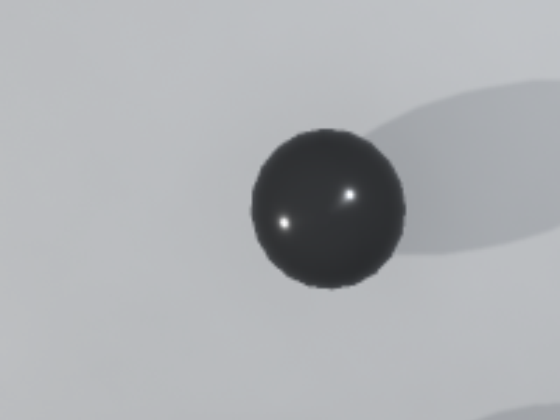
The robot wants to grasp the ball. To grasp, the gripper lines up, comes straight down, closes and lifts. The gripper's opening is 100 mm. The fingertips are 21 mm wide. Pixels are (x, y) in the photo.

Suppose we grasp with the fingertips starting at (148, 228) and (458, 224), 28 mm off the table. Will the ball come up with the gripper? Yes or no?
Yes
